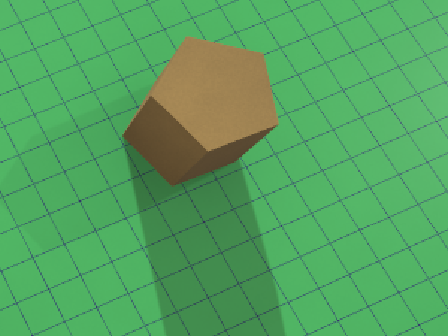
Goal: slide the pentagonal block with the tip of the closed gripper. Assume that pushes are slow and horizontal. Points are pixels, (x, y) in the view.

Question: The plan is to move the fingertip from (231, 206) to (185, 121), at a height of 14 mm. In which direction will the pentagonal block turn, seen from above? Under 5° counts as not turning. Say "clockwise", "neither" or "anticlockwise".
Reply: clockwise
